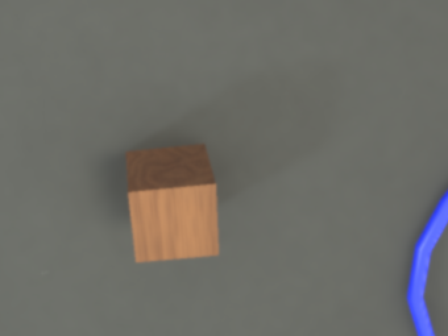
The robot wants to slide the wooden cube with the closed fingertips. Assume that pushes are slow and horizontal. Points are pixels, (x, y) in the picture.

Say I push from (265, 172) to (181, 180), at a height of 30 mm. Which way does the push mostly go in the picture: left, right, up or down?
left

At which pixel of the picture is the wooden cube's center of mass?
(171, 201)

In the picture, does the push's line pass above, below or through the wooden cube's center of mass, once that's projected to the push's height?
Above it

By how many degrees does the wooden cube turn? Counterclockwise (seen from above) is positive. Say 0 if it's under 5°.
30
